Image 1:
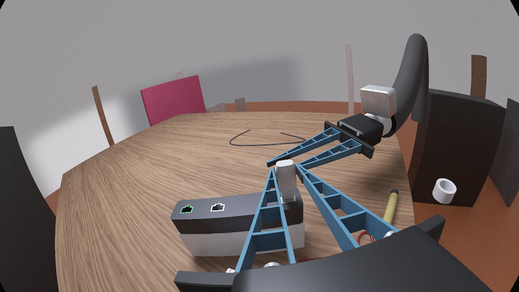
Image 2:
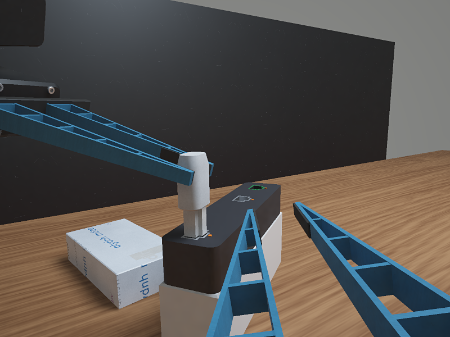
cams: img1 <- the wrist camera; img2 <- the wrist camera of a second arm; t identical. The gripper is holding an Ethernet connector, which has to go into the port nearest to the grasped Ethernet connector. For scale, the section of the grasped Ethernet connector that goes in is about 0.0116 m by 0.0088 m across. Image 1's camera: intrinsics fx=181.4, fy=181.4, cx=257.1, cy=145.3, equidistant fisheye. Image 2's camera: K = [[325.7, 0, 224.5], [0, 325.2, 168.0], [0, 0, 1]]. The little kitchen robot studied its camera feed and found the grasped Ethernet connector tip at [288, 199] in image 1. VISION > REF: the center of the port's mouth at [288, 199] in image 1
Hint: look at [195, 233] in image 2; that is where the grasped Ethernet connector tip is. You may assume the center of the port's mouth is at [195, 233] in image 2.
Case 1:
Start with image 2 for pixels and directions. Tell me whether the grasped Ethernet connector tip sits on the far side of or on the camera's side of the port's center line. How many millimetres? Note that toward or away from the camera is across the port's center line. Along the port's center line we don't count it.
Far side, 0.2 mm
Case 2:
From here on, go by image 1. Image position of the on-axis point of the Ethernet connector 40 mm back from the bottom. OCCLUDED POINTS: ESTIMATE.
[284, 164]
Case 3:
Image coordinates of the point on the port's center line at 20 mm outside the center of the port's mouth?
[286, 183]
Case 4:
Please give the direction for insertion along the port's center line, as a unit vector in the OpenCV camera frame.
[0.16, 0.90, 0.40]
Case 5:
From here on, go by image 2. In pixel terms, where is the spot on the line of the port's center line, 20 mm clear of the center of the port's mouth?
[194, 196]
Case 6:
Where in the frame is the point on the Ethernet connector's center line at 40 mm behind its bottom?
[192, 157]
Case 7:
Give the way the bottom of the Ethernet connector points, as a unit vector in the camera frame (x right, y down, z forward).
[0.01, 0.98, 0.18]
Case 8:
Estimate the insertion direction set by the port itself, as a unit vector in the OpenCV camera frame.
[0.01, 0.98, 0.18]
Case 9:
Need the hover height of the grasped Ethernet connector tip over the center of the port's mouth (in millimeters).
0.2 mm
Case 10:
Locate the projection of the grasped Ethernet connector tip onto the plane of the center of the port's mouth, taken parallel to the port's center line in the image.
[195, 233]
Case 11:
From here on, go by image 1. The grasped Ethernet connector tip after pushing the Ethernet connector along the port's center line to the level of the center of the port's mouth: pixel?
[288, 199]
